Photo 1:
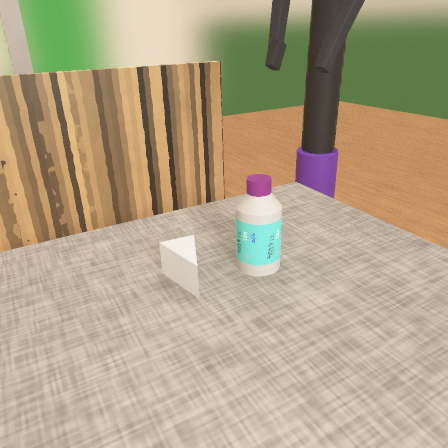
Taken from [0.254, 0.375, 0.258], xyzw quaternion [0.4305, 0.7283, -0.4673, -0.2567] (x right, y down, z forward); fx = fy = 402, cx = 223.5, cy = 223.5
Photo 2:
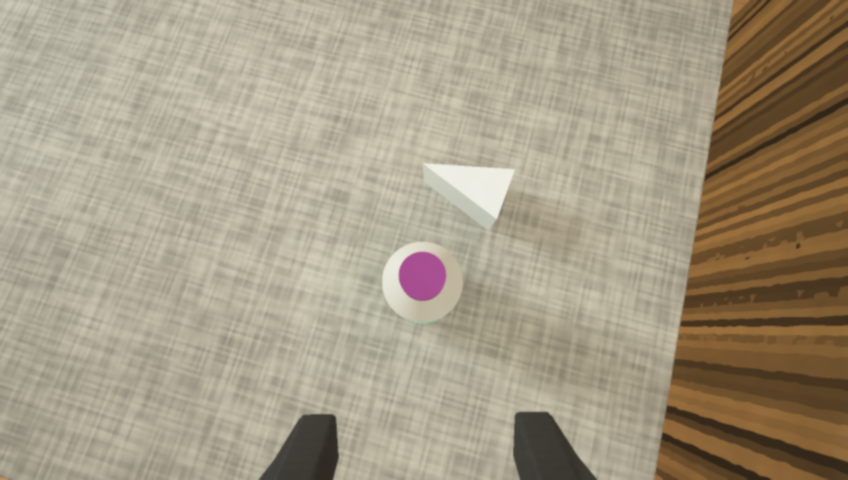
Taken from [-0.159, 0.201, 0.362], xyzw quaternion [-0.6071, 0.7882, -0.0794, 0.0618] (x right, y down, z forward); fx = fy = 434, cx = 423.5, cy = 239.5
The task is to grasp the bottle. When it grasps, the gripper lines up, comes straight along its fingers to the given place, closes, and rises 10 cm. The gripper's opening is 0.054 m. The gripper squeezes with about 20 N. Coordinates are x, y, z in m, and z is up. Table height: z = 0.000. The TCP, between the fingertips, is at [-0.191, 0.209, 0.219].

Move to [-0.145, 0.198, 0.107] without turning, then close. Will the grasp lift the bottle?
No.

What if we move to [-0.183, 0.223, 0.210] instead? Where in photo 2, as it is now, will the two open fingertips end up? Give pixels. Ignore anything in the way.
[294, 418] and [458, 416]

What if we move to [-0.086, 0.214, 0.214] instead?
[263, 141] and [410, 139]
